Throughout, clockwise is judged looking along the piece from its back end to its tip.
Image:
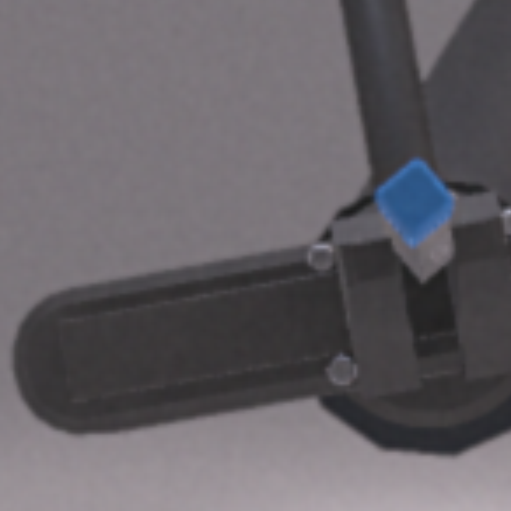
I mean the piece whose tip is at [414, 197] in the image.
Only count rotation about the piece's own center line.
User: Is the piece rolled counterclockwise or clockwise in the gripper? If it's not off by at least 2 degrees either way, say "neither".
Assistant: clockwise

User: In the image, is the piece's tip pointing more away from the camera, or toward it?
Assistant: toward

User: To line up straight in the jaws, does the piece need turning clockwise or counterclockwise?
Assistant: counterclockwise
